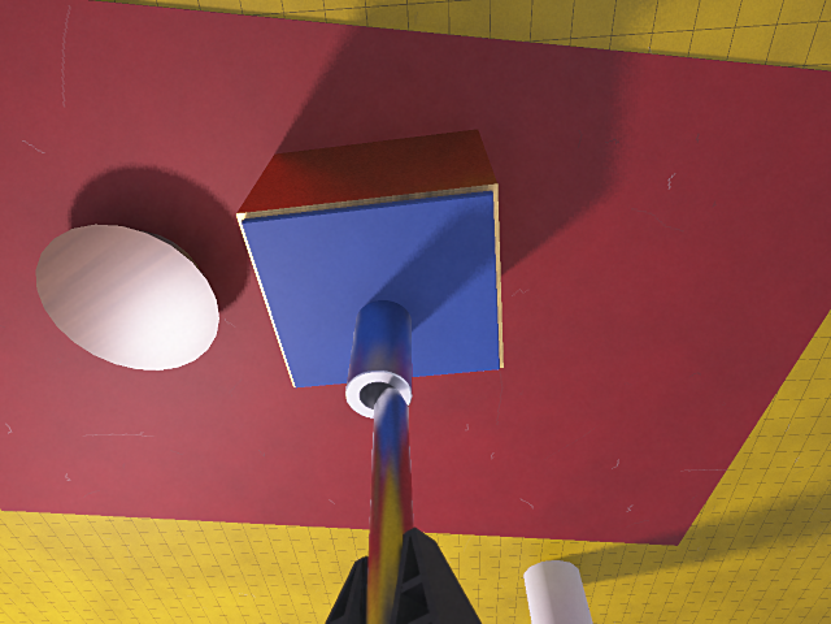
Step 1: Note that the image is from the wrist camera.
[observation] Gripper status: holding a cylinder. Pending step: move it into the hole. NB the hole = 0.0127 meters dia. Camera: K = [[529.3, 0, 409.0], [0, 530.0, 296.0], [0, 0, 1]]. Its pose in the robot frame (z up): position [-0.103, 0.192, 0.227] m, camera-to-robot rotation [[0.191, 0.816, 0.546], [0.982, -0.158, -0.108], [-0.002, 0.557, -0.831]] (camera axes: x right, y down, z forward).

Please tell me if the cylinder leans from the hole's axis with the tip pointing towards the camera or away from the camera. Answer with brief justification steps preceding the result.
If it were straight, the cylinder would be seen about 44° from end-on
It's seen about 39° from end-on
Its back end leans 44 - 39 = 5° towards the camera, so its tip points away from the camera
Final answer: away
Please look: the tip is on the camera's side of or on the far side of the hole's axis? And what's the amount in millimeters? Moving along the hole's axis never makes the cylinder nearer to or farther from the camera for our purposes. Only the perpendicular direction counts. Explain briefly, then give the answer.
Tip at [391, 395], hole at [378, 396]
Gap along the axis ≈ 2.7 mm
Pushed straight in, it lands at [391, 389]
Its miss has a component of 7.0 px towards the camera
Scale that way ≈ 2.29 px/mm
Offset = 7.0 / 2.29 = 3.1 mm
Final answer: camera's side, 3.1 mm
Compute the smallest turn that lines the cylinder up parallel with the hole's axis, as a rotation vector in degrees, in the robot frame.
[3, 5, 0]
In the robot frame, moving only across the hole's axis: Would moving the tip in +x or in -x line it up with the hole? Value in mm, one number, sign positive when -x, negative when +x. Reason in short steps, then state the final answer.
Move right ≈ -3.9 mm, along [0.26, 0.97, 0.00]
Move away from the camera ≈ 3.0 mm, along [0.97, -0.26, 0.00]
x: -3.9 × 0.26 + 3.0 × 0.97 = 1.9 mm
Final answer: -1.9
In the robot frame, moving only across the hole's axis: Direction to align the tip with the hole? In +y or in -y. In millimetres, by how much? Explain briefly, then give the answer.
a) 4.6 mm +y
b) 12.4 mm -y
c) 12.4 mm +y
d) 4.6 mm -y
Move right ≈ -3.9 mm, along [0.26, 0.97, 0.00]
Move away from the camera ≈ 3.0 mm, along [0.97, -0.26, 0.00]
y: -3.9 × 0.97 + 3.0 × -0.26 = -4.6 mm
Final answer: d
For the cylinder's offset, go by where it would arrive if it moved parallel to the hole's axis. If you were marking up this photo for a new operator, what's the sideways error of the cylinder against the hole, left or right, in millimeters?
Right, 3.9 mm
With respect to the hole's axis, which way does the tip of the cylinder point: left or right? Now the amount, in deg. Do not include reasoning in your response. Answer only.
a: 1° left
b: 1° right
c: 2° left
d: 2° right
c
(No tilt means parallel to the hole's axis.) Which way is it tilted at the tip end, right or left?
left
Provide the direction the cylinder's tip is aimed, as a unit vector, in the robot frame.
[0.09, -0.05, -0.99]
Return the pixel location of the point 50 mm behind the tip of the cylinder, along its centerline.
[391, 534]
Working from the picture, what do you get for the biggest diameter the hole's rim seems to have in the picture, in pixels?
39 px
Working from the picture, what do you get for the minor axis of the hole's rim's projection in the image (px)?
29 px
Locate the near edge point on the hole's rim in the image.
[379, 381]
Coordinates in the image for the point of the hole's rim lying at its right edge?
[398, 397]
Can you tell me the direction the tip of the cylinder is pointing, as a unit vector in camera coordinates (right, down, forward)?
[-0.03, -0.47, 0.88]
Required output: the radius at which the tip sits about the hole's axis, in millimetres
4.9 mm
